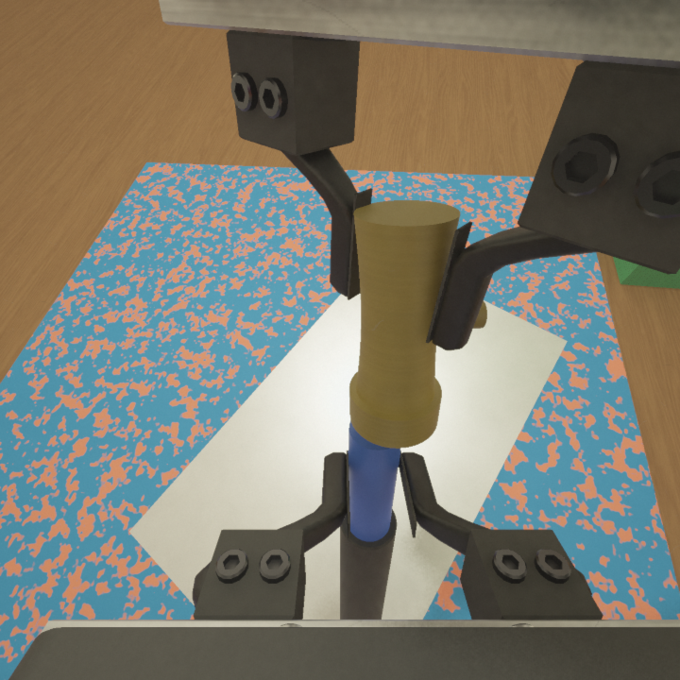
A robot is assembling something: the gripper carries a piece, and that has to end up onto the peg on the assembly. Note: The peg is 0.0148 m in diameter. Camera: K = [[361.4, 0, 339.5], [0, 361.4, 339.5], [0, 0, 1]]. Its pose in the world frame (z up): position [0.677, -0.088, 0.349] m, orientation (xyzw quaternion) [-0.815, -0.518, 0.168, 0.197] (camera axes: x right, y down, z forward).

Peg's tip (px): (376, 428)
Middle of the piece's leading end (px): (393, 414)
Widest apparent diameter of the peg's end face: 55 px
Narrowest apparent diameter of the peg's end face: 41 px
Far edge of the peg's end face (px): (378, 408)
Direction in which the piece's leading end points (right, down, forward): [0.03, 0.84, 0.54]
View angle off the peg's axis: 42°
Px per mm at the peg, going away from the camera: 2.8
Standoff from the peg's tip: 5.3 mm
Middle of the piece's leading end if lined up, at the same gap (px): (377, 414)
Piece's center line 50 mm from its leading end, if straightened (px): (415, 222)
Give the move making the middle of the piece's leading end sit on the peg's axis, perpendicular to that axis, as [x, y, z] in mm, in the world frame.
[-1.8, -3.8, 0.2]
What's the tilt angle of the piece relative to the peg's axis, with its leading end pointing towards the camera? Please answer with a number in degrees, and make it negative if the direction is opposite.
1
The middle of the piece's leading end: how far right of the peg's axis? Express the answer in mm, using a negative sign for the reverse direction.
4.2
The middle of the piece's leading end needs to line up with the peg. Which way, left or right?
Left
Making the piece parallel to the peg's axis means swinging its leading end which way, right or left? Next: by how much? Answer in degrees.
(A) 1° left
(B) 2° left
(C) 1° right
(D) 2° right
B
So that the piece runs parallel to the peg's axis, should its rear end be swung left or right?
Right
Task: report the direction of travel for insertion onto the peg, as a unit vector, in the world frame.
[0.37, -0.23, -0.90]
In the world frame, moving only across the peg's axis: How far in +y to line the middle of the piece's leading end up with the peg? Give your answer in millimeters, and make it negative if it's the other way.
-3.8
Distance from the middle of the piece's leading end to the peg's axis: 4.2 mm
